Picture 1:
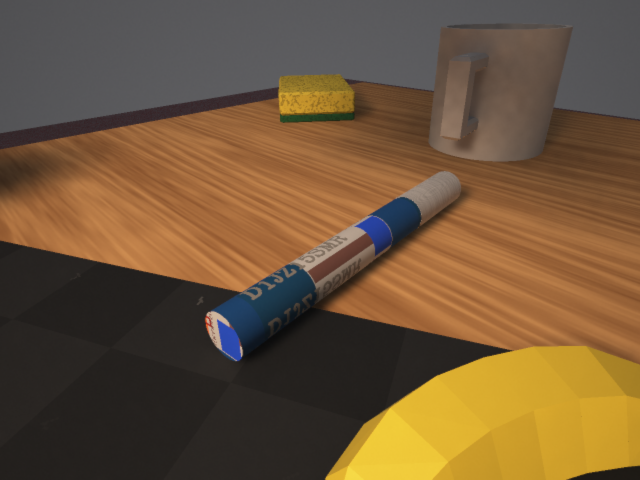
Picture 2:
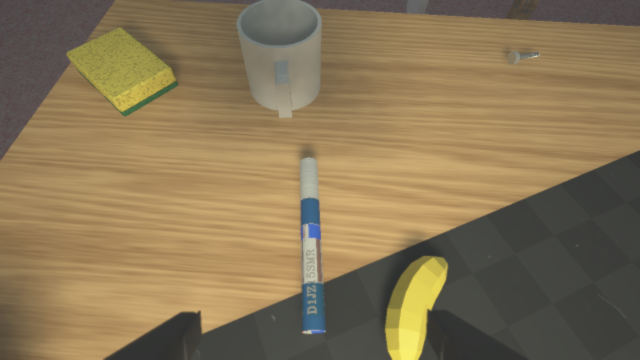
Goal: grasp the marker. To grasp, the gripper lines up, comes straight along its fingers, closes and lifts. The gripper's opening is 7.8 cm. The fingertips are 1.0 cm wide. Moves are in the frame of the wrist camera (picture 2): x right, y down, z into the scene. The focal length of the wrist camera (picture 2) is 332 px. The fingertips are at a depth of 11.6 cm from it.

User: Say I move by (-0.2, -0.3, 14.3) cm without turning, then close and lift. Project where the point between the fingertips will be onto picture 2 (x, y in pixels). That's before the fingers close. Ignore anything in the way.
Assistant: (314, 239)

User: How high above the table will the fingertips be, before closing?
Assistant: 1.0 cm

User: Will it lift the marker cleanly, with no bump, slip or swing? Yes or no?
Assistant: Yes

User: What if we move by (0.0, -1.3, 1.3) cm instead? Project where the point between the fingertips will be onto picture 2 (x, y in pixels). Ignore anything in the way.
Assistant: (315, 274)

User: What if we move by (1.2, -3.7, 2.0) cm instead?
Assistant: (345, 212)

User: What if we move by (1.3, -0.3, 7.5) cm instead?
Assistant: (338, 261)
